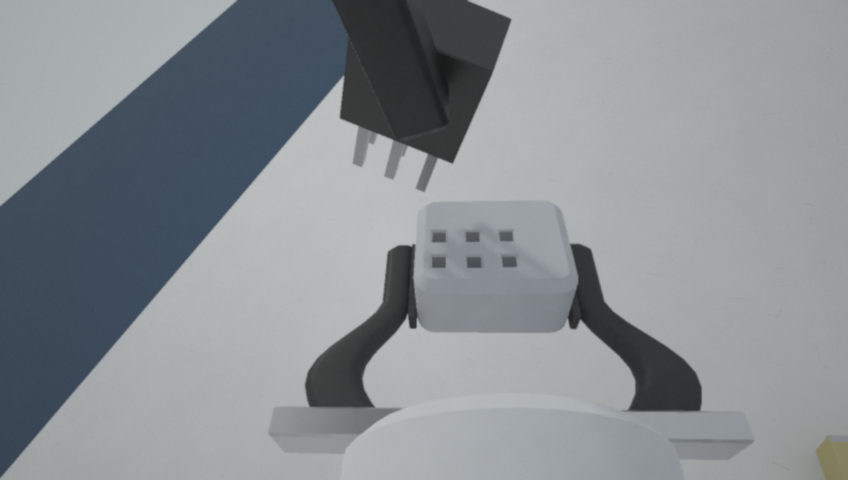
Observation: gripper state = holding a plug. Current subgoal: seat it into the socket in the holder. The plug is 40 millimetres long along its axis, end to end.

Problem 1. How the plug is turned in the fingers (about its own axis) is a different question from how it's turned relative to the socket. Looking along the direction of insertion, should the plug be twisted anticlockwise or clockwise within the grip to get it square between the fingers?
anticlockwise

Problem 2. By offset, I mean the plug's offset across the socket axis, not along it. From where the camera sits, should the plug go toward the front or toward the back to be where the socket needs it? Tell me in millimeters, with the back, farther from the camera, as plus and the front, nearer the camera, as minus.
-19 mm

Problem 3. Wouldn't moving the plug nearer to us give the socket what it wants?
Yes

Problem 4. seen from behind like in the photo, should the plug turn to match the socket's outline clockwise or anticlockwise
anticlockwise

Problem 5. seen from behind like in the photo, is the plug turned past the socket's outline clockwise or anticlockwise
clockwise

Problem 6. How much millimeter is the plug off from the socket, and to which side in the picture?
18 mm to the left

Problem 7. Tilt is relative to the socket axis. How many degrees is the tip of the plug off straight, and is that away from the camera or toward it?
13°, away from the camera

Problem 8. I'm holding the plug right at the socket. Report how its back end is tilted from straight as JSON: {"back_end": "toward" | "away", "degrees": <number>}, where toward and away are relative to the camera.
{"back_end": "toward", "degrees": 13}

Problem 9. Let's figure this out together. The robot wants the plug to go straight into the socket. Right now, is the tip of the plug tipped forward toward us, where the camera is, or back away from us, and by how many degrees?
Back away from us, 13 degrees.

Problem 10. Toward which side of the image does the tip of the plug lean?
Left

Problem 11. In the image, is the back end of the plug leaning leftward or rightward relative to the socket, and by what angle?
Rightward, 16°
